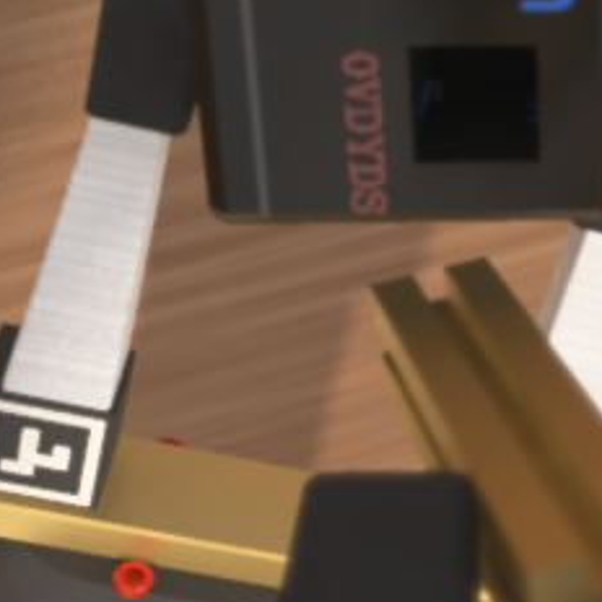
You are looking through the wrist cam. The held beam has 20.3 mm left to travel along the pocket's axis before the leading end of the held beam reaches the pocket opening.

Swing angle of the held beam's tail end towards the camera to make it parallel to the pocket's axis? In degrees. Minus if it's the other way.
-10

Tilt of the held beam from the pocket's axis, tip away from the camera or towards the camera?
Away

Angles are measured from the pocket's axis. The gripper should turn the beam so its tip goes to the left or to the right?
So the tip goes to the right.

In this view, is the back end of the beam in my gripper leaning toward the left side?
No

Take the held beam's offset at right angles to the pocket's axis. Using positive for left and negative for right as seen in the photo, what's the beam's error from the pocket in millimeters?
+1 mm

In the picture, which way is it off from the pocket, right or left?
left

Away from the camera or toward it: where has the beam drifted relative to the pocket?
Away from it

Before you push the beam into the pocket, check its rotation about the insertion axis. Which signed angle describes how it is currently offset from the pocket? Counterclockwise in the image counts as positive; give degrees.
+6°

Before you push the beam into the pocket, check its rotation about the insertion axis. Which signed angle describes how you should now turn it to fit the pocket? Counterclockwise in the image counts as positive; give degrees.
-6°

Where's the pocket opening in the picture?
[474, 104]

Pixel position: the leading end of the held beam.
[436, 324]

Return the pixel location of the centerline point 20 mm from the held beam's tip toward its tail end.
[500, 429]

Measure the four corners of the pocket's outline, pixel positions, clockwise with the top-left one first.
[407, 46], [537, 44], [539, 161], [413, 163]

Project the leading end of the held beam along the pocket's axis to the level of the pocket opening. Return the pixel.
[451, 213]
